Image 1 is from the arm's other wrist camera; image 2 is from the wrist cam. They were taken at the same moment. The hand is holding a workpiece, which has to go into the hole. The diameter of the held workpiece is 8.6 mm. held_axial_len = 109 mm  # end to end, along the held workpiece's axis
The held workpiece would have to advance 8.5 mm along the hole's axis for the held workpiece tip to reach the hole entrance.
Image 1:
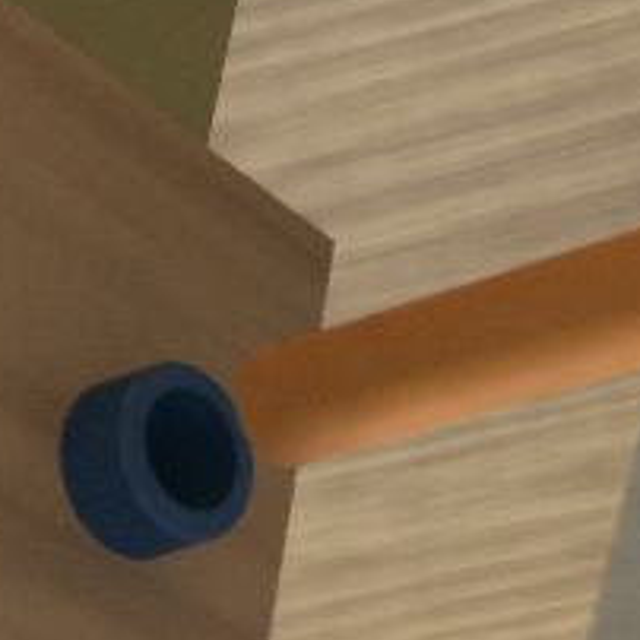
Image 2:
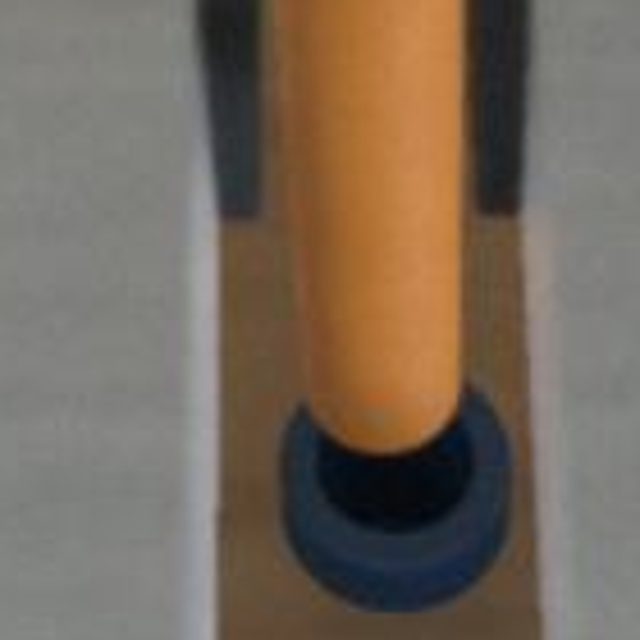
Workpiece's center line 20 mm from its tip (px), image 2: [375, 205]
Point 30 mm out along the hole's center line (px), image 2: [389, 191]
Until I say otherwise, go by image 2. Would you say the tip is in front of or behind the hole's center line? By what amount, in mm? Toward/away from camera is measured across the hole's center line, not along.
Behind, 0.6 mm
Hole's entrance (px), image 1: [192, 449]
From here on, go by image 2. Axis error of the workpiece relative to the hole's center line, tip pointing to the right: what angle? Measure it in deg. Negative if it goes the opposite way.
0.3
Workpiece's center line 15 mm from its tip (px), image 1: [447, 356]
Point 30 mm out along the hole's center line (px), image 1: [531, 338]
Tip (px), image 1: [279, 407]
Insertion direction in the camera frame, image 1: [-0.87, 0.29, 0.40]
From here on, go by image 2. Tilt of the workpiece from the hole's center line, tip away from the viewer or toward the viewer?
Away
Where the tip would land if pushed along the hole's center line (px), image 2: [383, 450]
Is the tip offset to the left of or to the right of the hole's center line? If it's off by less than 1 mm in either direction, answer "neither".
neither
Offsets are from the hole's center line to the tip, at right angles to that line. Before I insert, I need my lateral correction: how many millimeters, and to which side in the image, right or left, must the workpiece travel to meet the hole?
0.6 mm, right
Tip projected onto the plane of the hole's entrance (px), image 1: [187, 438]
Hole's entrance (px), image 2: [394, 459]
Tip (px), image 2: [381, 380]
